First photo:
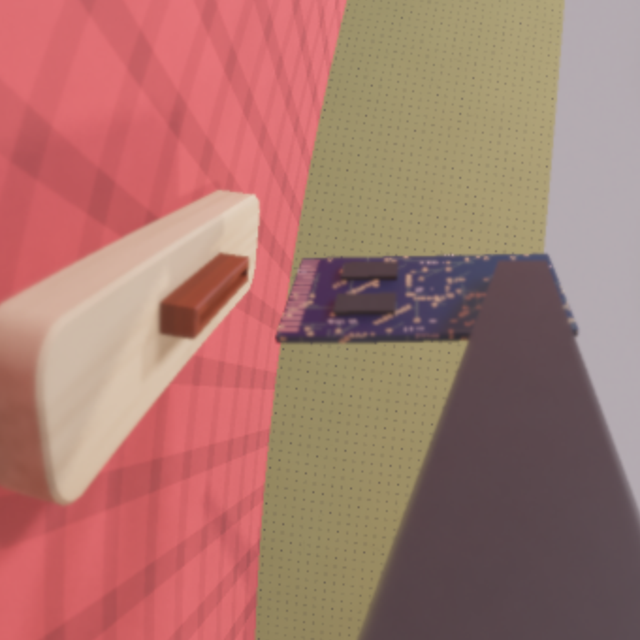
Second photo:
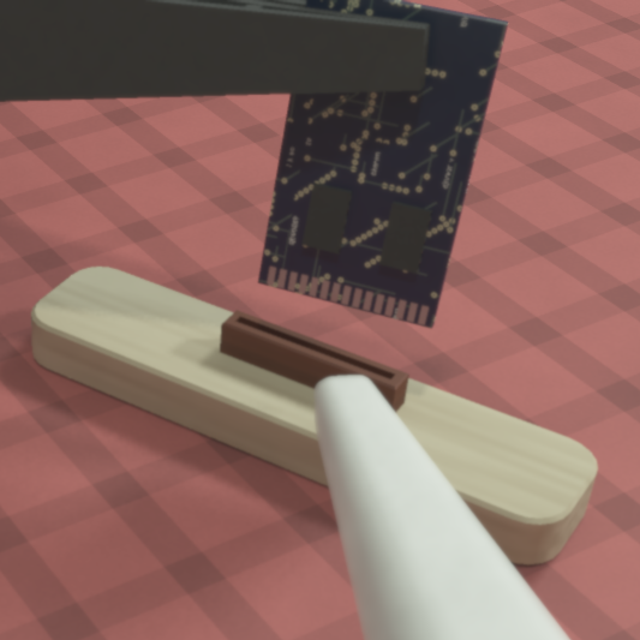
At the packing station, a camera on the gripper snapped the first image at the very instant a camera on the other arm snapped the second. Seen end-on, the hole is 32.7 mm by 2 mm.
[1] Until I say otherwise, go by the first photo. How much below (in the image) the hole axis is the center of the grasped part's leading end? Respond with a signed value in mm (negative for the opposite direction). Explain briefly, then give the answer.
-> Tip at (289, 296), hole at (226, 293)
Gap along the axis ≈ 11.8 mm
Pushed straight in, it lands at (233, 288)
Its miss has a component of 6.6 px up in the image
Scale that way ≈ 5.13 px/mm
Offset = 6.6 / 5.13 = 1.3 mm
Final answer: -1.3
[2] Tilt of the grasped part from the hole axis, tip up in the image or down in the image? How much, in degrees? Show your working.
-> Tip at (289, 296)
50 mm back along its center line: (541, 291)
If it were straight, that would be at (537, 328)
The difference has a component of 36.9 px up in the image
At about 4.97 px/mm, that's 36.9 / 4.97 = 7.4 mm
Its tail end leans asin(7.4 / 50) = 9° that way, so its tip points down in the image
Final answer: down, 9°
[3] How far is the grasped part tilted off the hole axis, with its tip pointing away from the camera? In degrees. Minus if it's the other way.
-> 2
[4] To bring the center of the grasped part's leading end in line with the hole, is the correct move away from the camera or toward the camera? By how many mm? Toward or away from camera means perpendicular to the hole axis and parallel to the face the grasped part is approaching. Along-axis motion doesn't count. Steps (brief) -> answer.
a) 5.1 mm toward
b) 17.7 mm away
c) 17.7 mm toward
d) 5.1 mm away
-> The first photo: tip at (289, 296), hole at (226, 293)
The second photo: tip at (344, 304), hole at (313, 347)
Let g be the gap along the axis, d the offset away from the first photo's camera, and s the offset downward in the first photo
s ≈ -1.3 mm
In the first photo it looks 12.7 mm out along the axis: 0.97 g + 0.25 d = 12.7
In the second photo it looks 4.6 mm across the axis (right is positive): 0.73 d - 0.68 s = 4.6
Solving: g = 11.8 mm, d = 5.1 mm
Final answer: a
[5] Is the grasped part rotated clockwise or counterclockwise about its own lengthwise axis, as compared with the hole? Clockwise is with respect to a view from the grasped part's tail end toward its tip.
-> counterclockwise
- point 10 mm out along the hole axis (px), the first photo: (275, 301)
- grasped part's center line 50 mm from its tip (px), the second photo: (401, 28)
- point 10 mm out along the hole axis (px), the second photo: (318, 302)
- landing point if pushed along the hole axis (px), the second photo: (337, 357)
